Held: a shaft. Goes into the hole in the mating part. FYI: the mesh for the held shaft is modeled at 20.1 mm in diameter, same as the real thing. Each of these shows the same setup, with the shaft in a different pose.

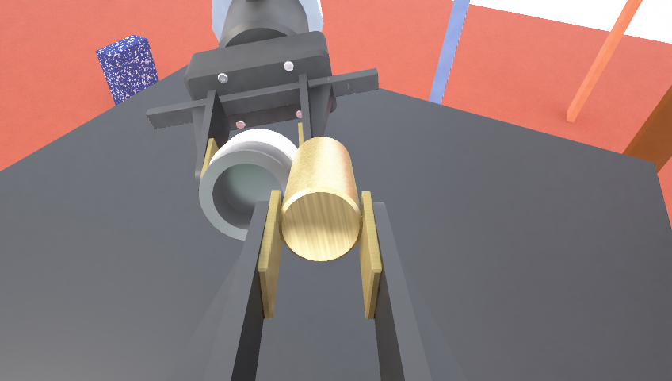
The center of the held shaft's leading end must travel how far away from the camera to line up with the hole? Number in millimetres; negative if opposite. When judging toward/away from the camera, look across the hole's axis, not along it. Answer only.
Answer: 20
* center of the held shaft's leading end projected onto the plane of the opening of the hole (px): (322, 163)

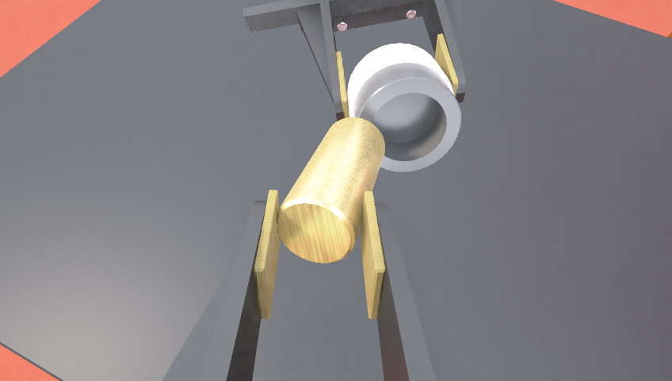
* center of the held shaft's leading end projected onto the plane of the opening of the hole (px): (355, 140)
